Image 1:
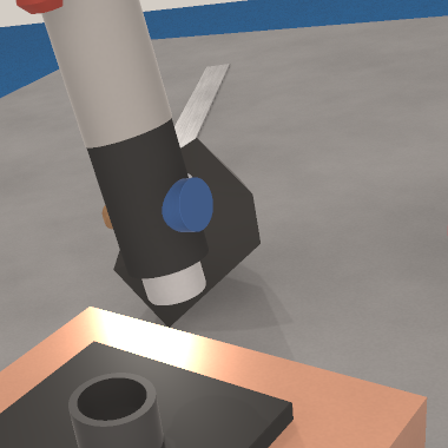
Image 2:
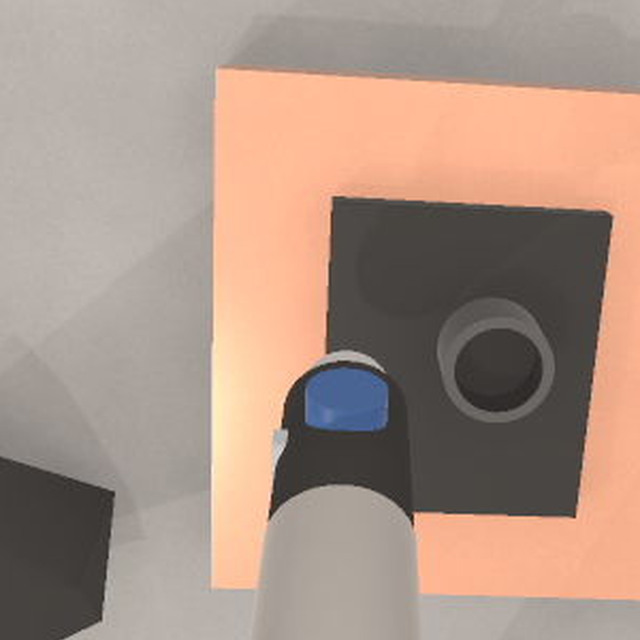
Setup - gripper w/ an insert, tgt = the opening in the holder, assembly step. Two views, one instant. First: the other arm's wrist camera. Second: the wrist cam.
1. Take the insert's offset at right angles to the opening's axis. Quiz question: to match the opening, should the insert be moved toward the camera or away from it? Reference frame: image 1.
Toward it
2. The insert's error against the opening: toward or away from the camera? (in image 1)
Away
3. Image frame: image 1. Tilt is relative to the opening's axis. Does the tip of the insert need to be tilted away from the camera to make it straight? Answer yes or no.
yes
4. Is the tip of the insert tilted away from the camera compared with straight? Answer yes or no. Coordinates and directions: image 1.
no
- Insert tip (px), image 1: [177, 292]
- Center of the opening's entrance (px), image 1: [111, 398]
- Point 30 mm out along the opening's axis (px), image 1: [84, 270]
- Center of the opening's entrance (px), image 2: [498, 370]
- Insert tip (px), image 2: [346, 386]
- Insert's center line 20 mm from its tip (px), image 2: [343, 465]
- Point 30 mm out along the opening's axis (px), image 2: [529, 446]
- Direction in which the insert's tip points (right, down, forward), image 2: [-0.03, -0.47, 0.88]
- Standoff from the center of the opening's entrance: 12.2 mm
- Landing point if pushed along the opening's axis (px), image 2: [347, 359]
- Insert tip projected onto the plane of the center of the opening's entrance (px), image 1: [184, 339]
